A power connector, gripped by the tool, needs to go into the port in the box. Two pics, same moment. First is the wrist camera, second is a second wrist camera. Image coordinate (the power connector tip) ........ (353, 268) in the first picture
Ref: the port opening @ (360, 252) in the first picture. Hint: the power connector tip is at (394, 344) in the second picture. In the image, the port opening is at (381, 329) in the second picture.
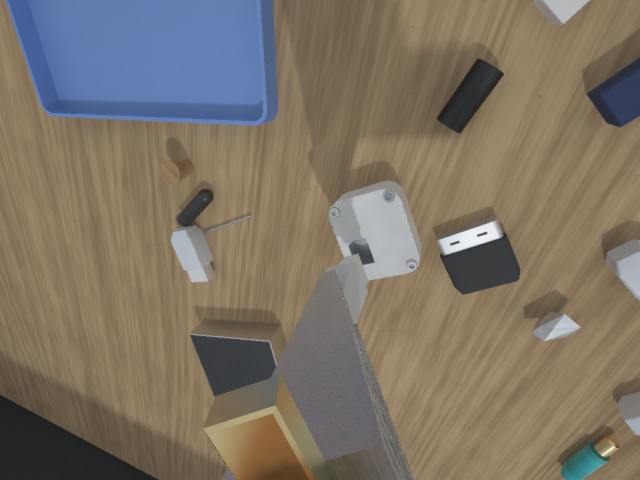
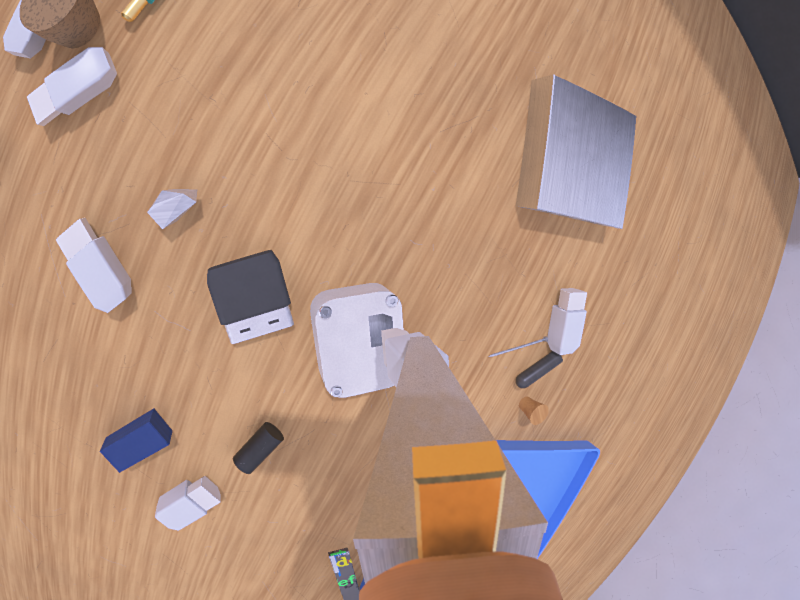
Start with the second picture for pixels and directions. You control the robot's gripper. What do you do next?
It's lined up and straight, so push it straight in.
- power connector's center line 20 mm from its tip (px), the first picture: (344, 287)
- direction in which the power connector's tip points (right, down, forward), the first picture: [0.32, -0.41, 0.85]
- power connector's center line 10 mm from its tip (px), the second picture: (402, 352)
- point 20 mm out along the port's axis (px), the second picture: (394, 344)
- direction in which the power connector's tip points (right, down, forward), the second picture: [-0.35, -0.26, 0.90]
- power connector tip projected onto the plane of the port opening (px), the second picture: (381, 329)
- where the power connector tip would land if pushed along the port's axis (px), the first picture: (361, 252)
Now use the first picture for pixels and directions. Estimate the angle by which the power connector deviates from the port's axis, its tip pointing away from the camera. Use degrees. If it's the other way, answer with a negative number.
0
